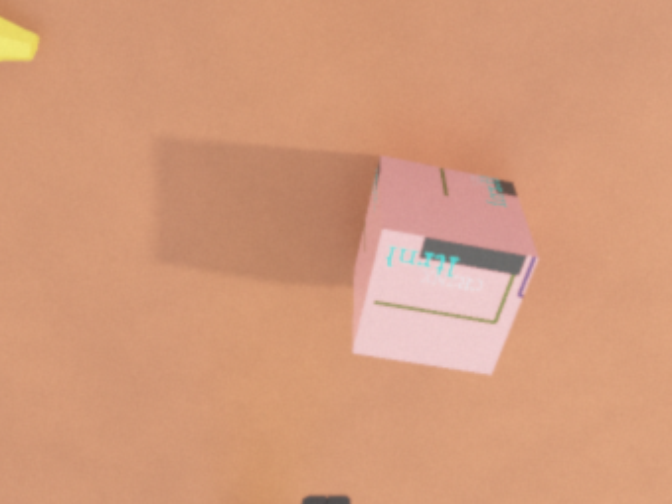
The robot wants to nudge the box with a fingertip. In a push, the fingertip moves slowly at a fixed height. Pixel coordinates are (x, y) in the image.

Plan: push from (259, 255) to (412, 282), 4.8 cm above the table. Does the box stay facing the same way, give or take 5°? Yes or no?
Yes
